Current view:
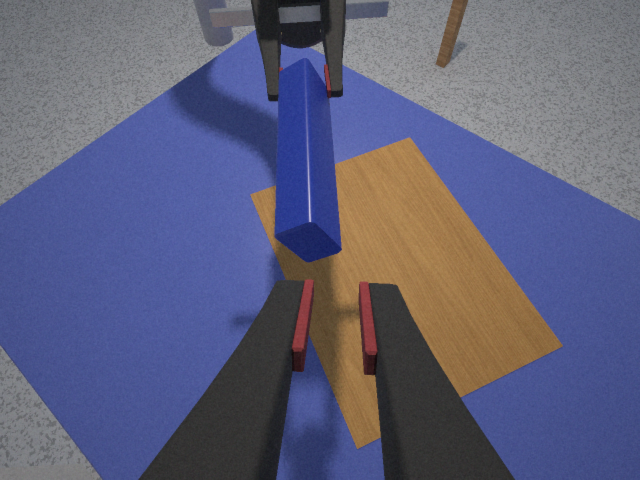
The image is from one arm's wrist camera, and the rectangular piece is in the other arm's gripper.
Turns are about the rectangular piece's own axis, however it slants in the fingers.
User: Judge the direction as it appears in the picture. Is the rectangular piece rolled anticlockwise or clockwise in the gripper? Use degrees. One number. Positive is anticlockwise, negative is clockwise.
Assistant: 28

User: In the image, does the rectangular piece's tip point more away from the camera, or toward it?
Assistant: Toward

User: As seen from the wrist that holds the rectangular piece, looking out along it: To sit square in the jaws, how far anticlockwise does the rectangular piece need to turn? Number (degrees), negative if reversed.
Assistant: 28
